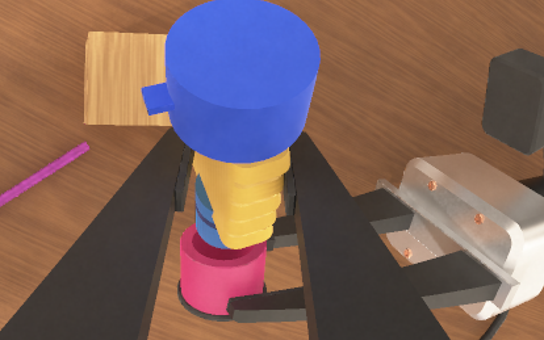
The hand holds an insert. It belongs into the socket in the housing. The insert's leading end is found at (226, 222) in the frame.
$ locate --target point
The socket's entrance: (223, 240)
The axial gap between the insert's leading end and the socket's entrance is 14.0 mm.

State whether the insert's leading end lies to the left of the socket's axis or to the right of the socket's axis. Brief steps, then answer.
Tip at (226, 222), socket at (223, 240)
Gap along the axis ≈ 14.0 mm
Pushed straight in, it lands at (225, 254)
Its miss has a component of 2.0 px to the right
Scale that way ≈ 2.84 px/mm
Offset = 2.0 / 2.84 = 0.7 mm
Answer: Right
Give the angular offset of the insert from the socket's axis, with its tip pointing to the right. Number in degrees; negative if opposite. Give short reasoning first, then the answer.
Tip at (226, 222)
50 mm back along its center line: (234, 136)
If it were straight, that would be at (230, 83)
The difference has a component of 5.3 px to the right
At about 3.6 px/mm, that's 5.3 / 3.6 = 1.5 mm
Its rear end leans asin(1.5 / 50) = 2° that way, so its tip points to the left
Answer: -2
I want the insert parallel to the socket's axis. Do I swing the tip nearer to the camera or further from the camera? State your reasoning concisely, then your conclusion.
If it were straight, the insert would be seen about 55° from end-on
It's seen about 27° from end-on
Its rear end leans 55 - 27 = 28° nearer to the camera, so its tip points further from the camera
Answer: Nearer
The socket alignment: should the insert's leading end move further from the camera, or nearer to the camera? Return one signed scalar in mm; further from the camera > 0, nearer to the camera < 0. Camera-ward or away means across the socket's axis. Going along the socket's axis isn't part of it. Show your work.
Tip at (226, 222), socket at (223, 240)
Gap along the axis ≈ 14.0 mm
Pushed straight in, it lands at (225, 254)
Its miss has a component of 13.7 px nearer to the camera
Scale that way ≈ 1.7 px/mm
Offset = 13.7 / 1.7 = 8.1 mm
Answer: 8.1
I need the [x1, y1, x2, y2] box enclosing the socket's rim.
[192, 223, 254, 260]
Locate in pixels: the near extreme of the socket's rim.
(222, 260)
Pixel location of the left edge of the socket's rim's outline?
(192, 239)
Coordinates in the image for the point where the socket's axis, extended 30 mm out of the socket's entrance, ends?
(225, 169)
